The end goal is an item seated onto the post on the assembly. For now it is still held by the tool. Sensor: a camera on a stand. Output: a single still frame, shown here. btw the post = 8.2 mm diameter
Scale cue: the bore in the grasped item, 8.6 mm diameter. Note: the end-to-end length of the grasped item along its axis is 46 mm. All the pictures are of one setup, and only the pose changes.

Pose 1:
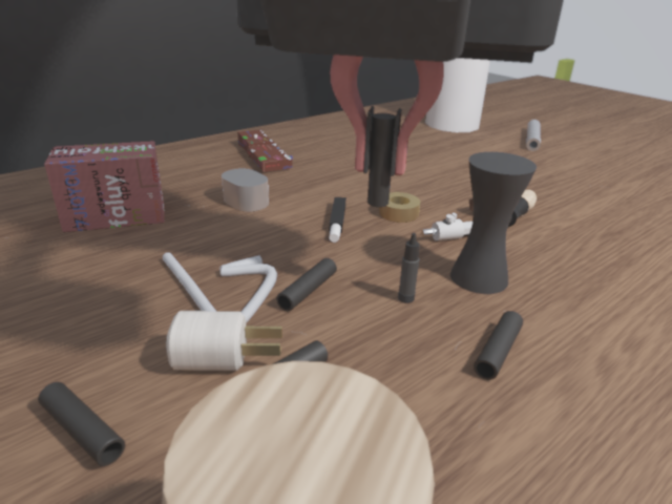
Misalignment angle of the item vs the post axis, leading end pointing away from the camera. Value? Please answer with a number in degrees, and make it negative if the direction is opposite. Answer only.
0.1
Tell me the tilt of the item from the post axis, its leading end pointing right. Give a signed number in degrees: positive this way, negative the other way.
0.1
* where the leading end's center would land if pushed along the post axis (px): [375, 228]

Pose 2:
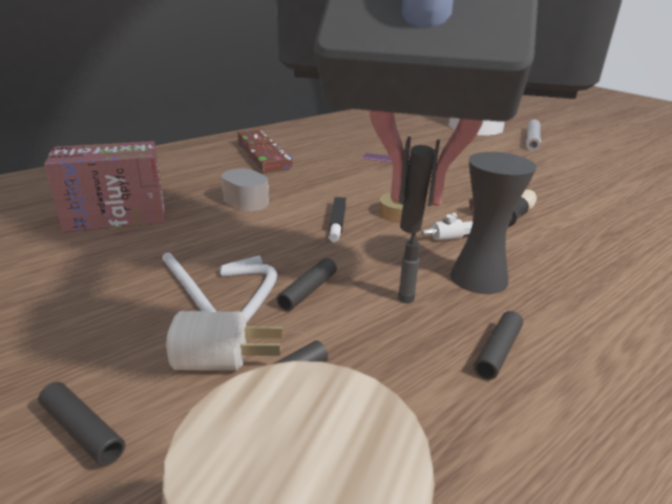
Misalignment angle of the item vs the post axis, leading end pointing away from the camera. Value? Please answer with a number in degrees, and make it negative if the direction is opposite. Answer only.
10.1
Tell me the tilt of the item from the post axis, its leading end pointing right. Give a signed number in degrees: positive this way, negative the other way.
-2.2
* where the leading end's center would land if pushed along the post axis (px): [409, 233]

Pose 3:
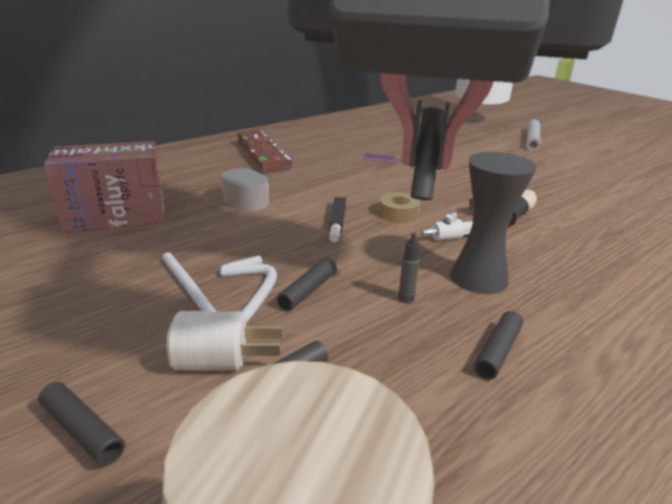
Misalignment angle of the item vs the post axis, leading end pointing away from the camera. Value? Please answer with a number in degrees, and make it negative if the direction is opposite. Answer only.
-31.8
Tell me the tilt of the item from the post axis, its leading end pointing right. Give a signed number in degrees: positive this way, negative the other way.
-1.0
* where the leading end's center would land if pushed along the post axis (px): [416, 234]

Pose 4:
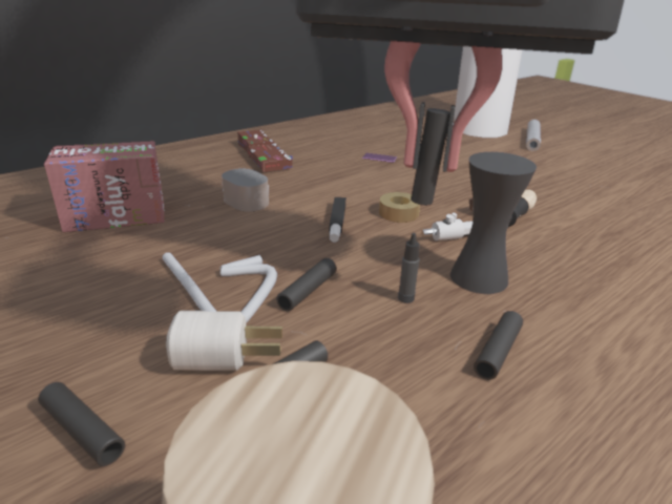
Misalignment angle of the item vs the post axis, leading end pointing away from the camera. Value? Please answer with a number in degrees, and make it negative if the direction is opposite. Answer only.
-3.8
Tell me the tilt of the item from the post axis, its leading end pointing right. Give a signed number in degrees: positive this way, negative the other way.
-3.8
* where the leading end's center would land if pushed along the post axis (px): [417, 235]

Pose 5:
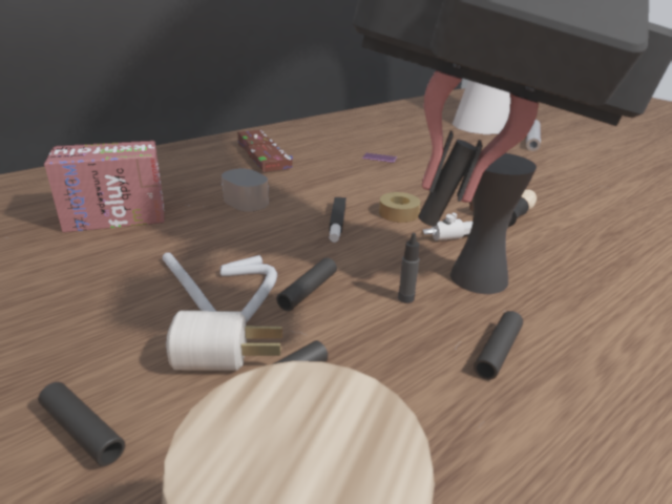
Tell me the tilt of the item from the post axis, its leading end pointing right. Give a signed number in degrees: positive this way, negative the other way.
-18.5
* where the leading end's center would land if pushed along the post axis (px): [426, 228]

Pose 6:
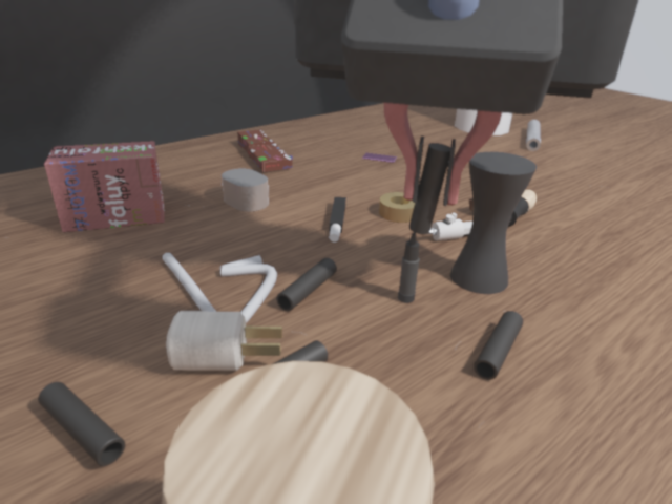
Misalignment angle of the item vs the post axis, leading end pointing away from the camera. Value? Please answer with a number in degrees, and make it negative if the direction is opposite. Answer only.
0.6
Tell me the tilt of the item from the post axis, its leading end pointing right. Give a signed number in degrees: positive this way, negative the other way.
-6.3
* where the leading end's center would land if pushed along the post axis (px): [418, 234]

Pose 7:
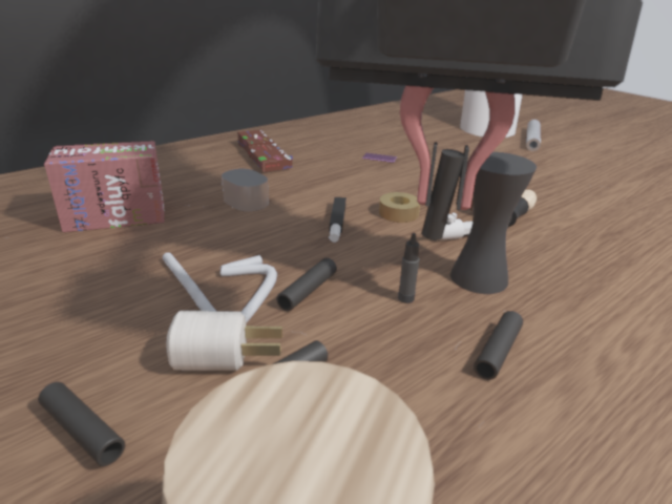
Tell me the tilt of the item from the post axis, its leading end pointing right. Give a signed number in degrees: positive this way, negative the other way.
-6.0
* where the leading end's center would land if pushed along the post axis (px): [431, 236]

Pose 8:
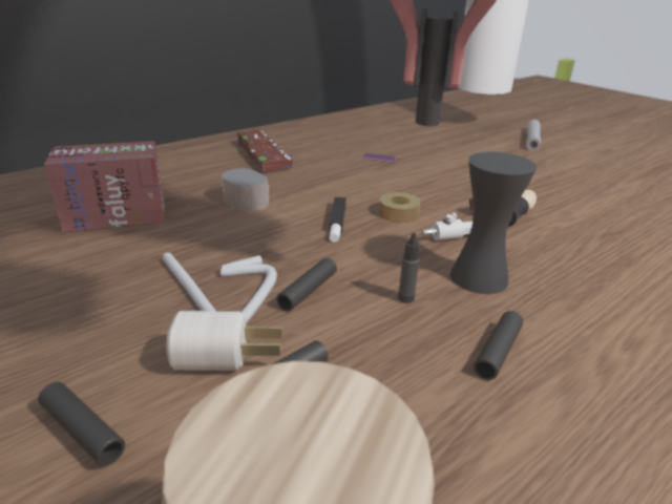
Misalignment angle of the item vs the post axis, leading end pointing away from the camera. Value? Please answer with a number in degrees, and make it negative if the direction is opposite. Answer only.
0.0
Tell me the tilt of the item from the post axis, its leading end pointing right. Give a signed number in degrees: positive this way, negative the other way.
0.0
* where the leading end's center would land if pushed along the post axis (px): [413, 233]
